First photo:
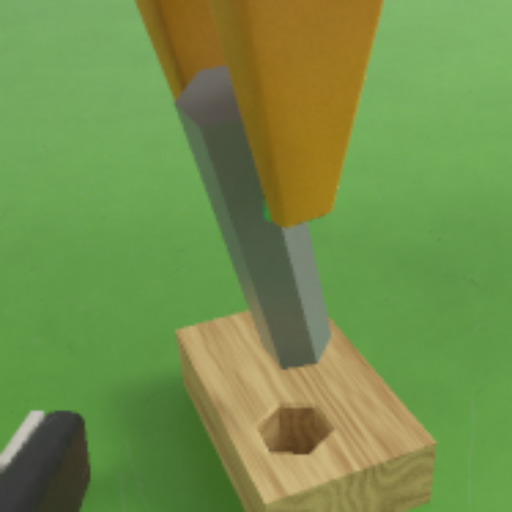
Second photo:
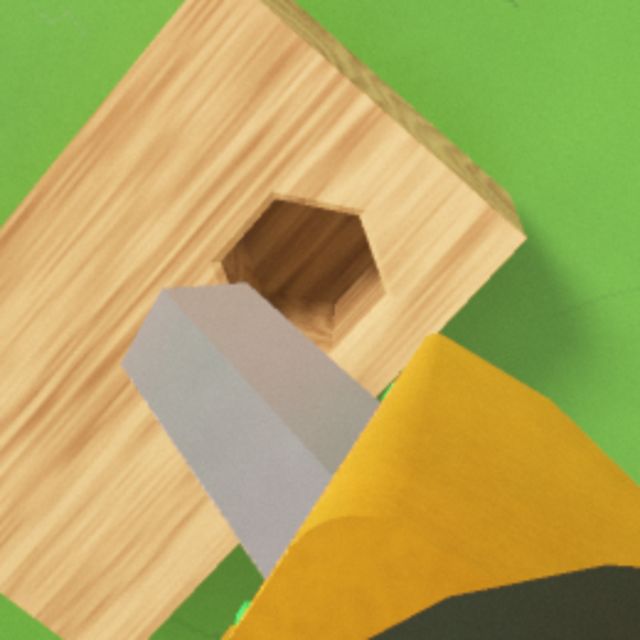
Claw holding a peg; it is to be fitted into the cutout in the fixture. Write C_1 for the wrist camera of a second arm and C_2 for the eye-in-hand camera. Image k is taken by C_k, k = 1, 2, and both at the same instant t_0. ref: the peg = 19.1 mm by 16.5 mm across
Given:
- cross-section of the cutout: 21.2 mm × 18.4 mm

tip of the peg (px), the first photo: (296,341)
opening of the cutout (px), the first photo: (292,427)
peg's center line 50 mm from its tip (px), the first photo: (259,212)
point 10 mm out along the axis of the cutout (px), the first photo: (291,400)
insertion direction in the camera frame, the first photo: [0.04, 0.81, 0.58]
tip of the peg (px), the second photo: (205,357)
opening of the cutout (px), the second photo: (303,279)
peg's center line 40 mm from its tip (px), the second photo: (318,488)
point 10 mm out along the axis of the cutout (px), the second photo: (299,303)
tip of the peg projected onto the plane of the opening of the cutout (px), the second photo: (223,299)
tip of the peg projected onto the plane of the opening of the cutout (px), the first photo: (299,402)
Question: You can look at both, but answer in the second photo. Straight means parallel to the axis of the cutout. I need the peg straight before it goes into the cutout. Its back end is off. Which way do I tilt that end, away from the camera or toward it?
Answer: Away from the camera.
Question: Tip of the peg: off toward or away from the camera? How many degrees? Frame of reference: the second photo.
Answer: Away, 6.3°
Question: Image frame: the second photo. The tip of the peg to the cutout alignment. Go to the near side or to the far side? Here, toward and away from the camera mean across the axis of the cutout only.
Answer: near side
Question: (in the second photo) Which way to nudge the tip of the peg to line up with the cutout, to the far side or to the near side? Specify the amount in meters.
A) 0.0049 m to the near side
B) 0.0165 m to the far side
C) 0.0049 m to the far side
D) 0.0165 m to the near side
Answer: A
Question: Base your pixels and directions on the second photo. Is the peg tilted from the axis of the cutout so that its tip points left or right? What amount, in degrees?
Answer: left, 19.4 deg
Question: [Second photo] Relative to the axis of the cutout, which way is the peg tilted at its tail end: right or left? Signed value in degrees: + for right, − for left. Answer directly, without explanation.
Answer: 19.4
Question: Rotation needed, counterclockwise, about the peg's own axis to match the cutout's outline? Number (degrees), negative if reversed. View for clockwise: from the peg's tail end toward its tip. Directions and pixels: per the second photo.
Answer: -9.4
